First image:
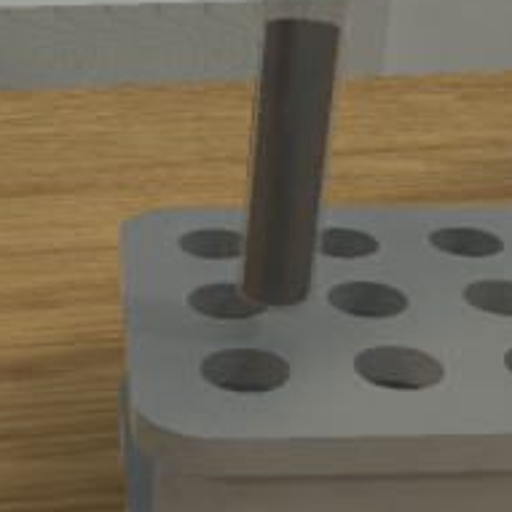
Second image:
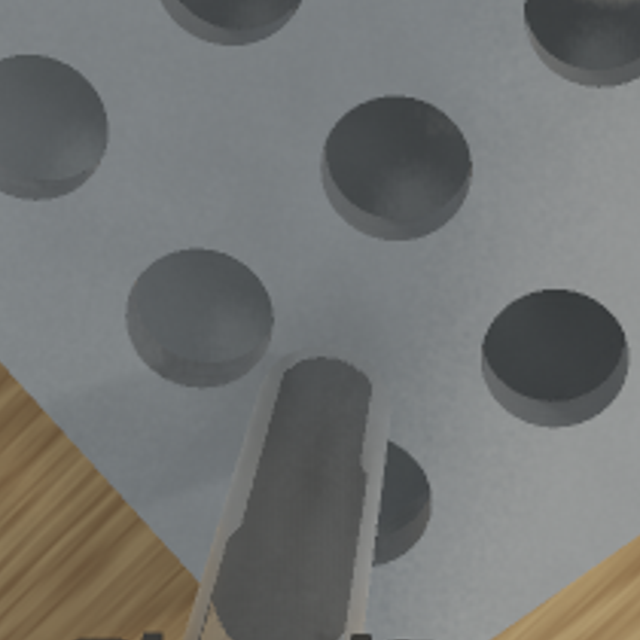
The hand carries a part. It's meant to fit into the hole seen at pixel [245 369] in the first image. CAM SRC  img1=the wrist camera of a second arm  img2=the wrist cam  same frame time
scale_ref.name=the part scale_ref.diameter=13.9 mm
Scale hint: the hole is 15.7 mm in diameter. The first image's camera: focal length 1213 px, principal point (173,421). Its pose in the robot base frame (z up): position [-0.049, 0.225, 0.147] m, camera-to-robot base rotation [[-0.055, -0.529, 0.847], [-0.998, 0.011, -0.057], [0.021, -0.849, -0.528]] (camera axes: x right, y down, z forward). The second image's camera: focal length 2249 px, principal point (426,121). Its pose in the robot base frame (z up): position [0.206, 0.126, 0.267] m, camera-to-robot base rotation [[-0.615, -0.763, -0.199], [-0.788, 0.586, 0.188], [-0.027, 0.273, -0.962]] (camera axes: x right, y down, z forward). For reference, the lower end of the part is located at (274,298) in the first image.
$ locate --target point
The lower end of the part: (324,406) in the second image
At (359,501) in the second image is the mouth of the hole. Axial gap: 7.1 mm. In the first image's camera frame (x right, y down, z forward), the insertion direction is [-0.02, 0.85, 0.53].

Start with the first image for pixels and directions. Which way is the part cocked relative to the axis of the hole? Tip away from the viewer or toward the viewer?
toward

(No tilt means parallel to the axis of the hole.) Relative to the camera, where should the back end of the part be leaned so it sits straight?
Toward the camera

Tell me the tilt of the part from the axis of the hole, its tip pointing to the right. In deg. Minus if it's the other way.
-2

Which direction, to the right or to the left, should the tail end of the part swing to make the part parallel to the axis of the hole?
left

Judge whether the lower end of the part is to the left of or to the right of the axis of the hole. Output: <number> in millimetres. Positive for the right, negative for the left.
4

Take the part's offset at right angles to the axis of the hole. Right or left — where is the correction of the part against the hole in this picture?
Left

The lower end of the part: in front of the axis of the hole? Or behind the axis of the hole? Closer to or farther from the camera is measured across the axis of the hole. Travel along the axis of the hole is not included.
behind

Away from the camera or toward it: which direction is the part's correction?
Toward the camera.

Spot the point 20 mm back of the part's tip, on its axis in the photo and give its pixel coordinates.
(286,189)

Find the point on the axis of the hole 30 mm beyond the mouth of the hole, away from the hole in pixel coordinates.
(255,204)

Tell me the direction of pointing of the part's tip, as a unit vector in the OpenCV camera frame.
[-0.06, 0.87, 0.48]

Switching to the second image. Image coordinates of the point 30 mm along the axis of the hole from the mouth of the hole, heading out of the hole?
(341,639)

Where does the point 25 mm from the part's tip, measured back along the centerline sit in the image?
(304,497)

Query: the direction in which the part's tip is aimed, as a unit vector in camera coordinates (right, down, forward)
[0.03, -0.21, 0.98]

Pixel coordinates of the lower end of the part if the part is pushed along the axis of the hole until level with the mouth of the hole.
(329,379)

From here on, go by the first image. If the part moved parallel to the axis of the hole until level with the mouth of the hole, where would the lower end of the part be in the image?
(272,334)
